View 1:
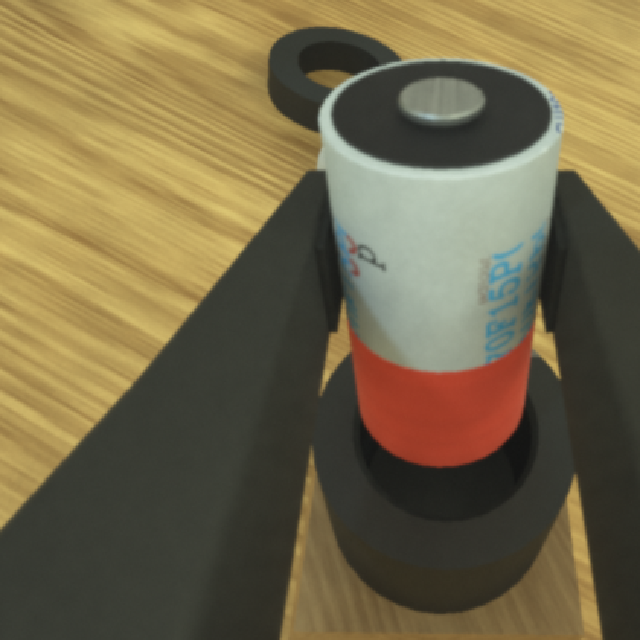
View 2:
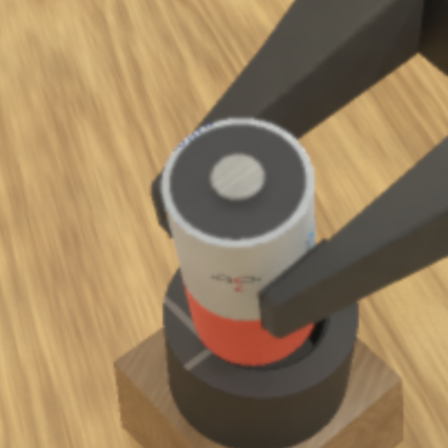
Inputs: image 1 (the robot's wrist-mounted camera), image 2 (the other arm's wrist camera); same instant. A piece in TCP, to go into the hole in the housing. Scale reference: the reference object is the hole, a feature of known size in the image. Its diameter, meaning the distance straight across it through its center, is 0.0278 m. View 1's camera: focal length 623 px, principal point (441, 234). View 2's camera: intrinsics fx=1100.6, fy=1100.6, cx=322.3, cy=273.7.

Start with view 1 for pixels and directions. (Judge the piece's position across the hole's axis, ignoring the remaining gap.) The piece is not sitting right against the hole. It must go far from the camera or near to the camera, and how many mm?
Near to the camera, by 3.0 mm.

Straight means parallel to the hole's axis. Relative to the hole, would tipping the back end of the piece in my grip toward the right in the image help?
Yes

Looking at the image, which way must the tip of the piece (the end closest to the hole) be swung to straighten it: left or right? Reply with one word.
left

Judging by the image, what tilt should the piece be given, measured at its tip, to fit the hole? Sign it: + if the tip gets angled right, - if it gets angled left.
-2°

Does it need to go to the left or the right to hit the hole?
right

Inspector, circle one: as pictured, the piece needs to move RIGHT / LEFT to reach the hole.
Right

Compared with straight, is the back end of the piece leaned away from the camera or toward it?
Away from the camera

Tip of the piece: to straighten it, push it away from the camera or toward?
Away
